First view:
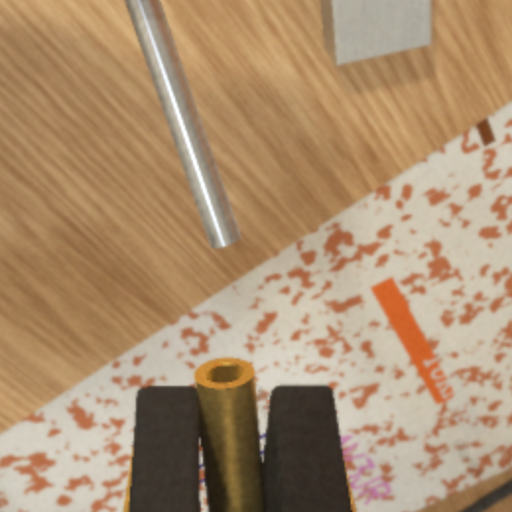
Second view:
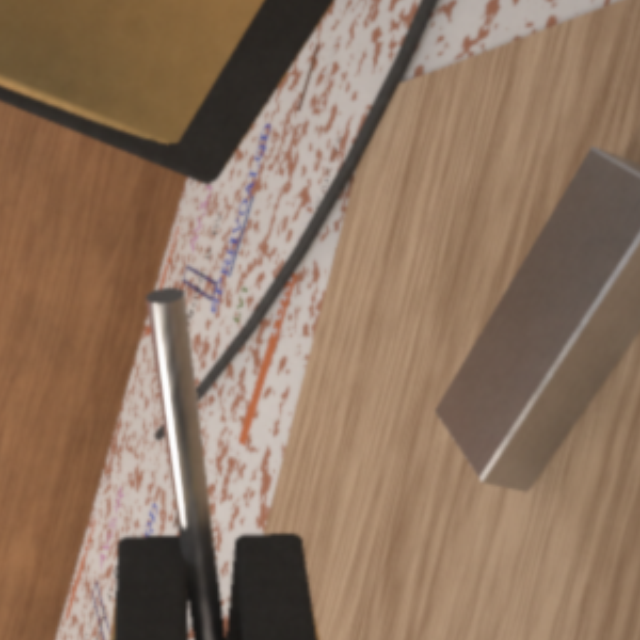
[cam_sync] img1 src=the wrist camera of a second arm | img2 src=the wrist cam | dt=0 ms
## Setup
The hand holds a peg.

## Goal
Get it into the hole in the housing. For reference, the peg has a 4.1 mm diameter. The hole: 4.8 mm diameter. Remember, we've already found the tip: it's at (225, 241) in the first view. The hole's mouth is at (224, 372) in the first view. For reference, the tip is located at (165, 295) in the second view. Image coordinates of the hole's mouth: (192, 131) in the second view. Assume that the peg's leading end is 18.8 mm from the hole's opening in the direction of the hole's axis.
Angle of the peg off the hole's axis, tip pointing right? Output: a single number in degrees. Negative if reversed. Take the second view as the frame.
-9
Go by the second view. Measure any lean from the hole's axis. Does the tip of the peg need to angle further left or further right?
Further right
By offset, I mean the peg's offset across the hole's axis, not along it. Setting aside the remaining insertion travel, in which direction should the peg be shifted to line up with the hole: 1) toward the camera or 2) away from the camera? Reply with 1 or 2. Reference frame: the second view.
1
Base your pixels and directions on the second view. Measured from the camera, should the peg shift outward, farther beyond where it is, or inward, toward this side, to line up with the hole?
Inward
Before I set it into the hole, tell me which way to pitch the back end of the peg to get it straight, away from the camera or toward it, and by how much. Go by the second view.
Away from the camera by 12°
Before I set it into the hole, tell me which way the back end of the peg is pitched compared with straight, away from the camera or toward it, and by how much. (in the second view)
Toward the camera by 12°
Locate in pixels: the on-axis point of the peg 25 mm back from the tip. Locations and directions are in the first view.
(158, 48)
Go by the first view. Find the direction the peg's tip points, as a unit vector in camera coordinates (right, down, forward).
[0.32, 0.94, 0.14]
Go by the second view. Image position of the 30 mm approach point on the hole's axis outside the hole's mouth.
(178, 385)
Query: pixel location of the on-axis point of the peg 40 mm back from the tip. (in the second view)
(203, 592)
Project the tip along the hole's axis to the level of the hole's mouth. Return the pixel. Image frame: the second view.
(171, 124)
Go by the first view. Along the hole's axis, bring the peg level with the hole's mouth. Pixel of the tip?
(237, 377)
